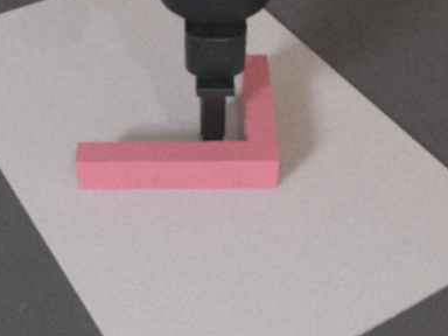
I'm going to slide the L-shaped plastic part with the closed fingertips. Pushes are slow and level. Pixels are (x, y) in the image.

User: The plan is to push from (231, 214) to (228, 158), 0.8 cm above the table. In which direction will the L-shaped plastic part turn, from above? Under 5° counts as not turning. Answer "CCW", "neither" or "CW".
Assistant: CCW

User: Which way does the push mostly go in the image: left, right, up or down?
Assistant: up
